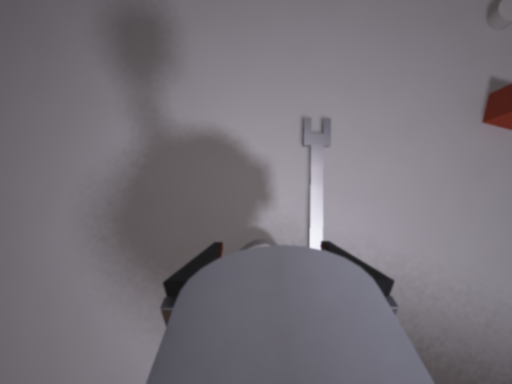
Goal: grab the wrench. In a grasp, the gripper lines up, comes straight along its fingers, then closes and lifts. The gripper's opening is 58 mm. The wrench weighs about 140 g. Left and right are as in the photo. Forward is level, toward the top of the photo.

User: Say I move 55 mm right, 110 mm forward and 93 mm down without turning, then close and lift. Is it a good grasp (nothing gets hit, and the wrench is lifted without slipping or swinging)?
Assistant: No.
